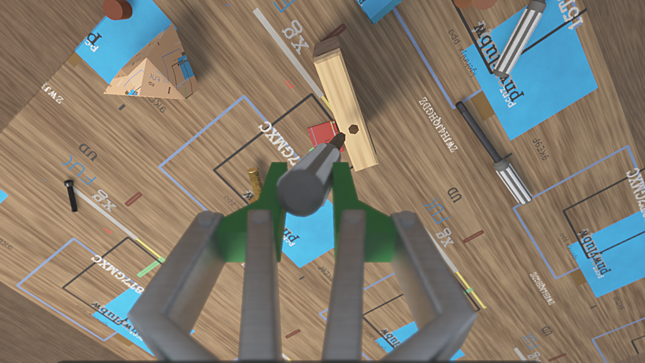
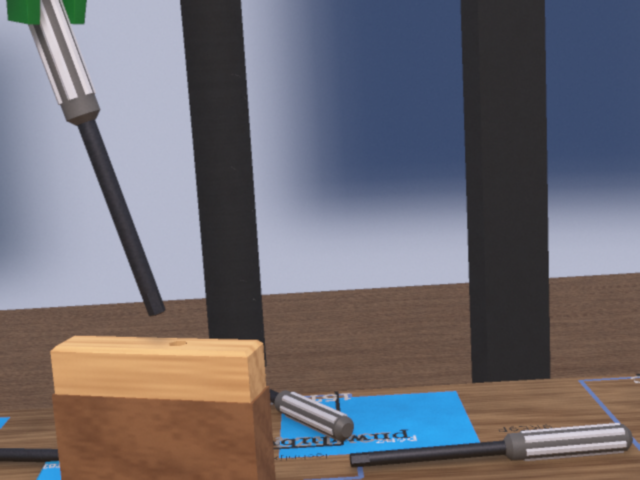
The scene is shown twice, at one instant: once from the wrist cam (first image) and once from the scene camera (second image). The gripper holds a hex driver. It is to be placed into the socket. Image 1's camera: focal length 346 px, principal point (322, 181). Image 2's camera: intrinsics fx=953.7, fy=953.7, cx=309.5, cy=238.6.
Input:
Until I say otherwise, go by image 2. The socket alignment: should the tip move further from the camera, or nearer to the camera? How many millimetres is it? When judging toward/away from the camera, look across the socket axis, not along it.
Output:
further, 7.3 mm
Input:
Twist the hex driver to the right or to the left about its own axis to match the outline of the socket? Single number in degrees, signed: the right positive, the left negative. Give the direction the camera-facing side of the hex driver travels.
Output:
21
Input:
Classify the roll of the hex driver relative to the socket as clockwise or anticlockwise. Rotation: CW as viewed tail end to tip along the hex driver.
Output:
clockwise
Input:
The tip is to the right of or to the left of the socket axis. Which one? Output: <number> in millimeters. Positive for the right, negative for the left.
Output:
-7.2
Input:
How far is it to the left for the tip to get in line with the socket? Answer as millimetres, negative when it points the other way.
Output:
-7.2
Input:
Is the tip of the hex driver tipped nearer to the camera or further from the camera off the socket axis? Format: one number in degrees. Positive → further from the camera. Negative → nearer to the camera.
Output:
-5
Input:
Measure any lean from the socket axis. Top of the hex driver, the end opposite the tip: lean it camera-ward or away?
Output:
Camera-ward
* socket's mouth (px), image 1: (353, 129)
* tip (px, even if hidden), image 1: (341, 137)
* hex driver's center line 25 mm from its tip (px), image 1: (337, 141)
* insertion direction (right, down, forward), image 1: [0.00, -0.47, 0.89]
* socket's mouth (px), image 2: (177, 343)
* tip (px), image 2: (157, 313)
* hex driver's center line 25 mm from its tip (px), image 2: (136, 257)
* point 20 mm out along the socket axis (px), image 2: (173, 297)
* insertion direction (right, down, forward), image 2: [0.06, 0.98, 0.18]
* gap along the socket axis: 15.6 mm
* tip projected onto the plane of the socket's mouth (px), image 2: (161, 350)
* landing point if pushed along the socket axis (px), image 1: (340, 129)
